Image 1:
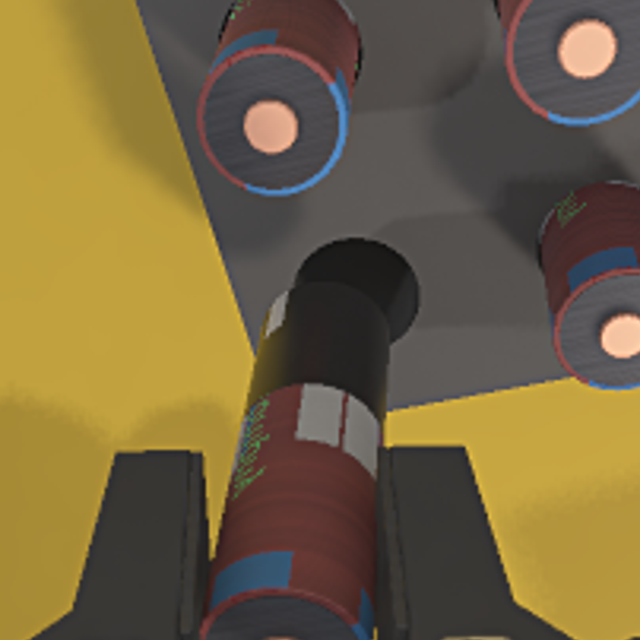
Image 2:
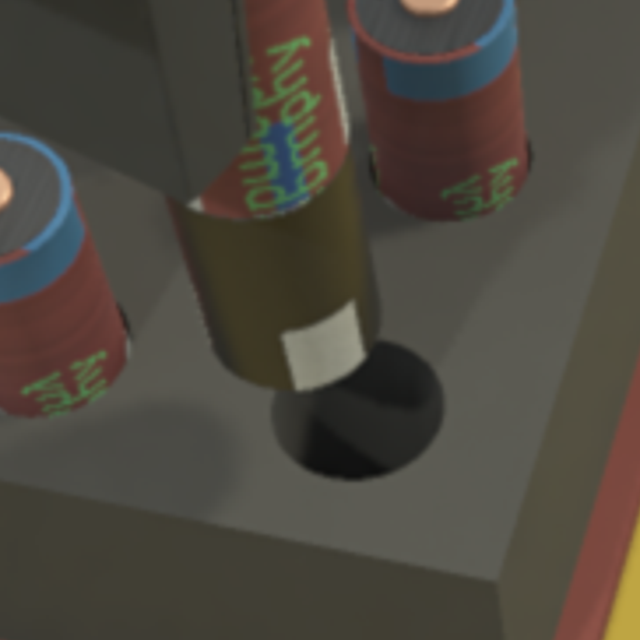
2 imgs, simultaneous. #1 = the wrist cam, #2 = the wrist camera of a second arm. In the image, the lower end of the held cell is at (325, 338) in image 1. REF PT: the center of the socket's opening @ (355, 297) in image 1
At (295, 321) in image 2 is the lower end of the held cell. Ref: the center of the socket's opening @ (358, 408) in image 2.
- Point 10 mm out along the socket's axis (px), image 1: (352, 330)
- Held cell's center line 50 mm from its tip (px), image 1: (295, 564)
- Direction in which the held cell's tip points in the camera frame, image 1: [0.09, -0.64, 0.76]
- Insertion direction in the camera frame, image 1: [0.09, -0.64, 0.76]
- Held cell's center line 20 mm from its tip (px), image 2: (263, 191)
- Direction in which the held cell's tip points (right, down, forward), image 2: [0.02, 0.47, 0.88]
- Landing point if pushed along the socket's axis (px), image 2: (320, 420)
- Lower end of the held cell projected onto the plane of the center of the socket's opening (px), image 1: (333, 279)
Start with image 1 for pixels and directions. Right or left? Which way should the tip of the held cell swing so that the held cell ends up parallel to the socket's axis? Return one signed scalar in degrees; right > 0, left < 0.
0
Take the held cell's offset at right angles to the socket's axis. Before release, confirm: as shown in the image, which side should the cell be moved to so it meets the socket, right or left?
Right
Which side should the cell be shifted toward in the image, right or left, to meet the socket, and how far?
Right, 3.7 mm
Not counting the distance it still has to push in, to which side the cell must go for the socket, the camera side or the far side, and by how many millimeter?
To the far side, 2.5 mm.
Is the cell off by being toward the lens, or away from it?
Toward the lens, 2.5 mm.
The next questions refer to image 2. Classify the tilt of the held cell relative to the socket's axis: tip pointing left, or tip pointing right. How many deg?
0°
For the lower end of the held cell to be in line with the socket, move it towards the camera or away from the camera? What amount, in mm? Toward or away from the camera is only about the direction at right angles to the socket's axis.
Away, 0.6 mm
